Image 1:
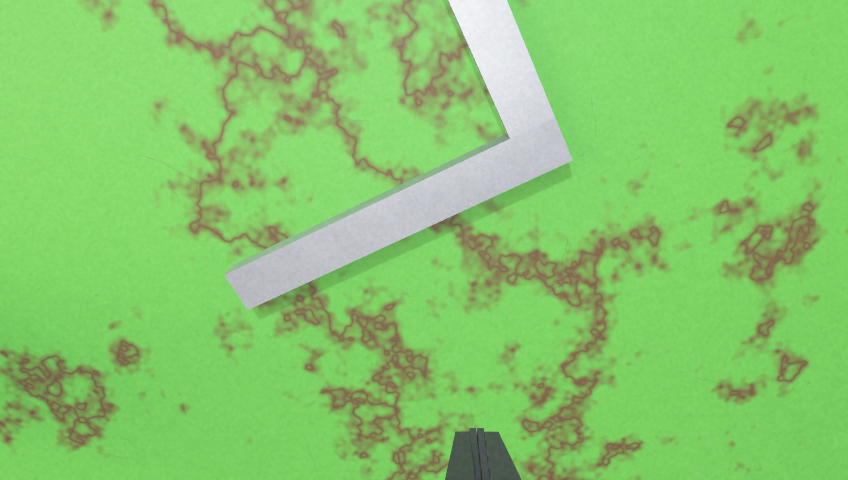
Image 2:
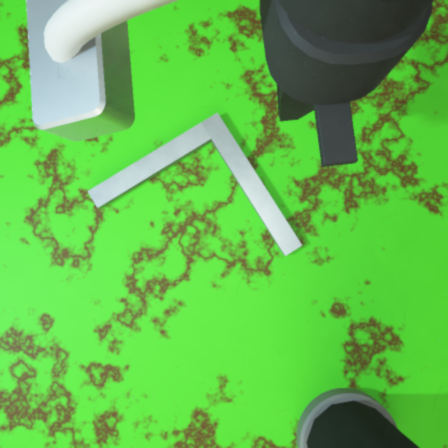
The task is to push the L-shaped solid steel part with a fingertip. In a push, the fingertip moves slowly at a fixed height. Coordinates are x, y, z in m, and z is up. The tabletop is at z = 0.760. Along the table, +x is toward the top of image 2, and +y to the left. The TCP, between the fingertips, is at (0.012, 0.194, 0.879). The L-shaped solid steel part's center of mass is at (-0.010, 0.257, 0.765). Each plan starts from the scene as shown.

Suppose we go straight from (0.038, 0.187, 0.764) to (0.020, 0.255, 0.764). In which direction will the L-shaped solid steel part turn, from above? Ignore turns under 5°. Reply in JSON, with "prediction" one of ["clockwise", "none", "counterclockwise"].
{"prediction": "counterclockwise"}

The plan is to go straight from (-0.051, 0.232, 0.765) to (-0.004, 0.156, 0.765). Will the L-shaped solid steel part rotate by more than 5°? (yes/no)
yes

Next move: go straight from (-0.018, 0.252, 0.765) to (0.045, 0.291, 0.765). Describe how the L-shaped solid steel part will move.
It slides along with almost no turn.

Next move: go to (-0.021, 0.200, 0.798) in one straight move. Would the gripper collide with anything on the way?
No.

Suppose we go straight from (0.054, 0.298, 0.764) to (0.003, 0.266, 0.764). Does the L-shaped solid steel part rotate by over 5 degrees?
No.

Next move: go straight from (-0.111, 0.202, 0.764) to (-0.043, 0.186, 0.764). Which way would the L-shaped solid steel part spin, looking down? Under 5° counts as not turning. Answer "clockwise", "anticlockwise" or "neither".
anticlockwise
